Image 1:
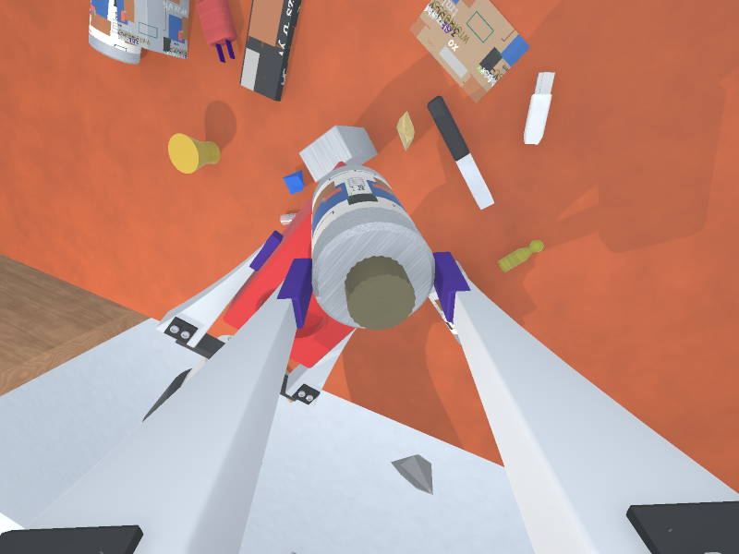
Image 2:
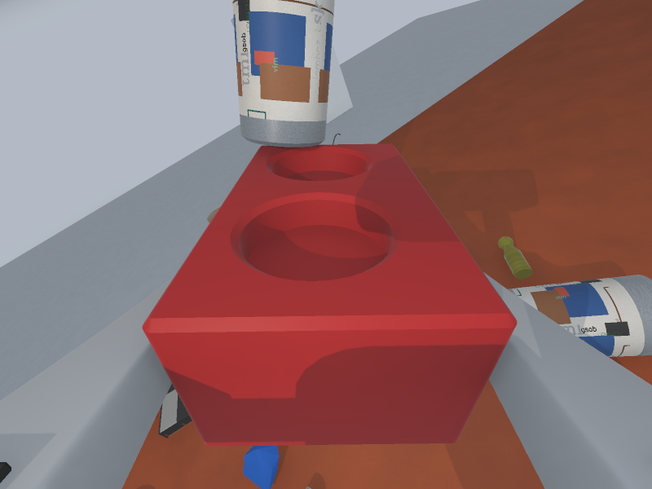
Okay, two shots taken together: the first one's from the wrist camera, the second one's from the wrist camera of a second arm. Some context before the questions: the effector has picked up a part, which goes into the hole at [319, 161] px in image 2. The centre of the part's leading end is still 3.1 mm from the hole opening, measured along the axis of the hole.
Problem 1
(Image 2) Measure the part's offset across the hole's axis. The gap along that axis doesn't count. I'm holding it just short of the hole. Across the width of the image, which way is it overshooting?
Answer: To the left.

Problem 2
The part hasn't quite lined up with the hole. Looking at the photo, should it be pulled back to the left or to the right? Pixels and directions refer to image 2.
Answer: It should be pulled back to the right.

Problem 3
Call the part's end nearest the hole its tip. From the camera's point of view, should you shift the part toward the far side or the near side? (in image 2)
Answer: The near side

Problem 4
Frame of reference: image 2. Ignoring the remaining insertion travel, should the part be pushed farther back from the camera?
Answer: No.

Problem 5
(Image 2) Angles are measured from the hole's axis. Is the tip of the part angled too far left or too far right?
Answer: Too far left

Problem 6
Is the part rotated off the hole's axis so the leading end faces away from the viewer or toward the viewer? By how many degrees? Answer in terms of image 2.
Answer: Toward, 5°

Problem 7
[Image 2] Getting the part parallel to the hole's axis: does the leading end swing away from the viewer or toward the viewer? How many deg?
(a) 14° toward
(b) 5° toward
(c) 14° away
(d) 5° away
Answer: d

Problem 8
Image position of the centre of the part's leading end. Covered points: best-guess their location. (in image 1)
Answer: (353, 205)

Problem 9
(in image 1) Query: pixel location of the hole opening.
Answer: (348, 256)

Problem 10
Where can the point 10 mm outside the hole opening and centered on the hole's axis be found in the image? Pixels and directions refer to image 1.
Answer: (348, 265)

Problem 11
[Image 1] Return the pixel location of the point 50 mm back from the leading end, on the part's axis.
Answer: (365, 246)

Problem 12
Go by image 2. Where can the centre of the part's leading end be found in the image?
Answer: (283, 139)

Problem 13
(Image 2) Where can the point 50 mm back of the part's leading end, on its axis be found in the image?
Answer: (284, 24)

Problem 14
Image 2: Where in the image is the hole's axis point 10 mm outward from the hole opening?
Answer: (318, 138)

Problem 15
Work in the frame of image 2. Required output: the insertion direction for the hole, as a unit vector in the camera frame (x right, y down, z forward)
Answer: [0.01, 0.83, 0.56]

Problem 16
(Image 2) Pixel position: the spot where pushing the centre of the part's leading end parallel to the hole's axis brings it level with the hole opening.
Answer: (284, 145)

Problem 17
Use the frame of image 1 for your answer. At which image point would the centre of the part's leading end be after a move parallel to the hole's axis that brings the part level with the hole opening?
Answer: (353, 203)
